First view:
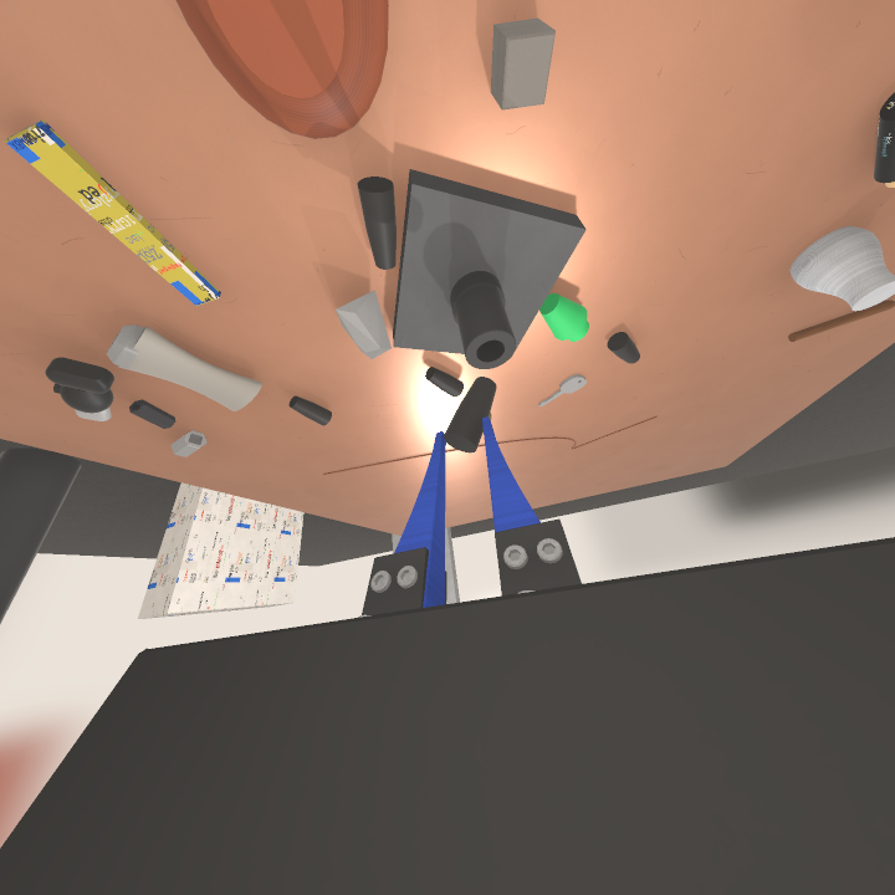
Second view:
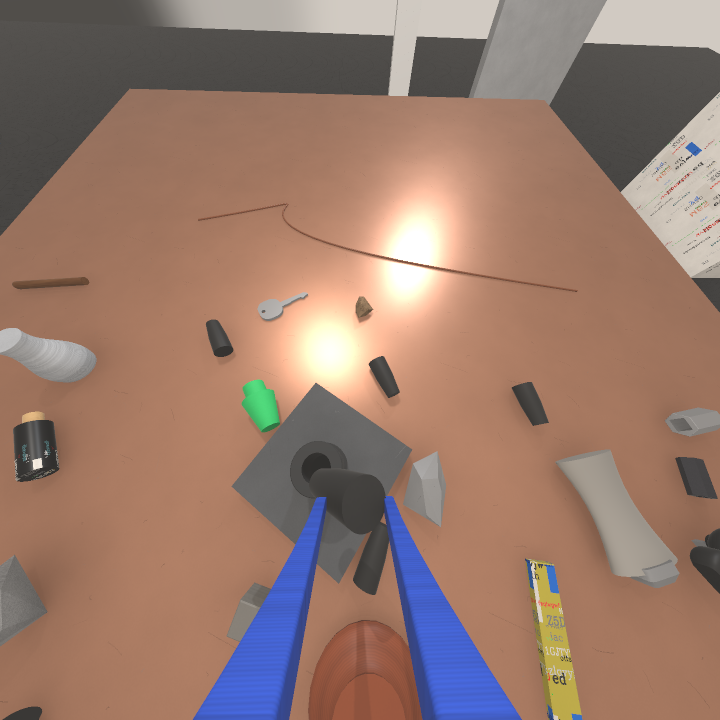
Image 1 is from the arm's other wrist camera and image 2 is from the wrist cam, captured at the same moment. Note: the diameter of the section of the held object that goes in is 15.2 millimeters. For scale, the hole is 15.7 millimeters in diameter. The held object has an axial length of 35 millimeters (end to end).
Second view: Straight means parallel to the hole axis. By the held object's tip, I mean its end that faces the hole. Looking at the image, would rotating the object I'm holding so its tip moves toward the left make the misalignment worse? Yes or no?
Yes
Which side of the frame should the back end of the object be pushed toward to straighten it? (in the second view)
Left
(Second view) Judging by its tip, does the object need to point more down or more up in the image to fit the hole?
down
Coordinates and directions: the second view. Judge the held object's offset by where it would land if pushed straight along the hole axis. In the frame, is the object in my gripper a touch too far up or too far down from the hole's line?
down
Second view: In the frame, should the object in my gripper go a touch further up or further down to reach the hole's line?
up
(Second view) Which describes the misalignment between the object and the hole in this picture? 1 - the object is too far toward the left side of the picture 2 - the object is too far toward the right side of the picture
2
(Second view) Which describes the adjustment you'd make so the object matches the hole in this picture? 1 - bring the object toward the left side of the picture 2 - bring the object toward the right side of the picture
1
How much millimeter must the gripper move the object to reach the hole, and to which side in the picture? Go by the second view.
6 mm to the left
